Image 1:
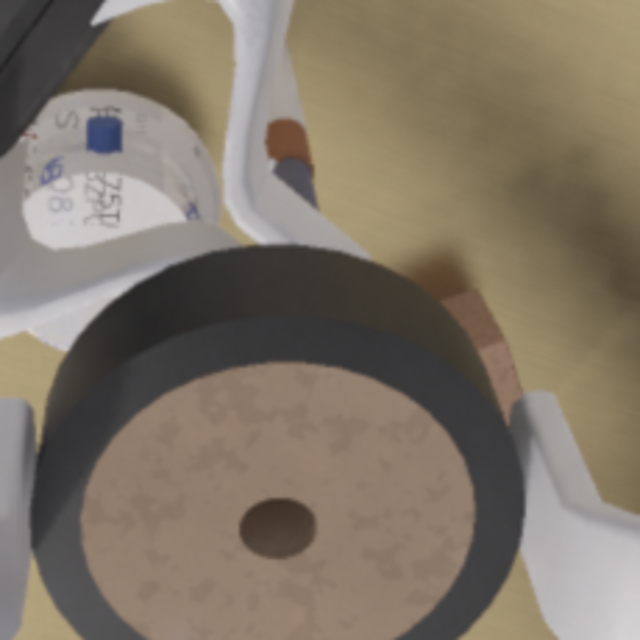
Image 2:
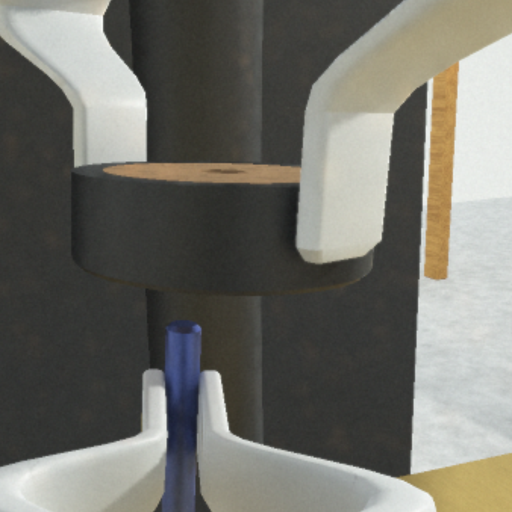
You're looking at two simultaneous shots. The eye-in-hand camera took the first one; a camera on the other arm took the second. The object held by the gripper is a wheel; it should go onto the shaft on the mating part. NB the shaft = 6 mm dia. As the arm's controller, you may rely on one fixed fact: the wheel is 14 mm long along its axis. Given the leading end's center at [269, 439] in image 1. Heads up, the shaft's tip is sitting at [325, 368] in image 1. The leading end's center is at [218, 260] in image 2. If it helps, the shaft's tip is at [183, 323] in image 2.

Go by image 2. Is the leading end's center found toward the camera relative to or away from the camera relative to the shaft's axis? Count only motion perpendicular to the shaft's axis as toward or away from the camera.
Toward
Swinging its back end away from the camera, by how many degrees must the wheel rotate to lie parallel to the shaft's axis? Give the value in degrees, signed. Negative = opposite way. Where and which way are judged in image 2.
0
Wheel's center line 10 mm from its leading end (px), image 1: [275, 501]
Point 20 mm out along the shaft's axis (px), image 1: [345, 482]
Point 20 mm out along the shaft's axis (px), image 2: [187, 204]
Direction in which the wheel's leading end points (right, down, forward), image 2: [-0.02, 0.97, 0.25]
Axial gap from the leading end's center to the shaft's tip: 11.8 mm
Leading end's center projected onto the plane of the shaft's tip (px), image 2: [215, 332]
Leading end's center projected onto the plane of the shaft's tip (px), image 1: [262, 375]
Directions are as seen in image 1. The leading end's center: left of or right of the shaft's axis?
Left
